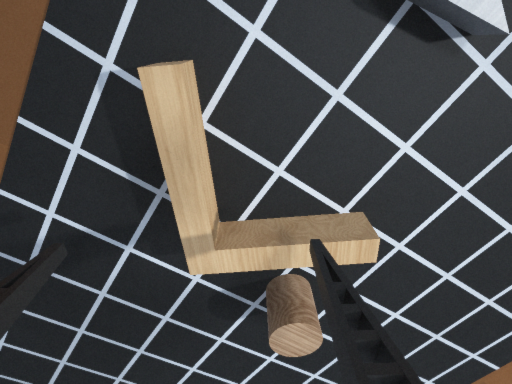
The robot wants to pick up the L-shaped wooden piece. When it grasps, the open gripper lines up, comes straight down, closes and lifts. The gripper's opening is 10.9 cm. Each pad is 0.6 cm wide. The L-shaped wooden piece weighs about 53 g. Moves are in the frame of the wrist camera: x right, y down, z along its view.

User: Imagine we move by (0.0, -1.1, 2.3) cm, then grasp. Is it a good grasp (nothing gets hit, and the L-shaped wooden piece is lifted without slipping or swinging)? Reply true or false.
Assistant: true
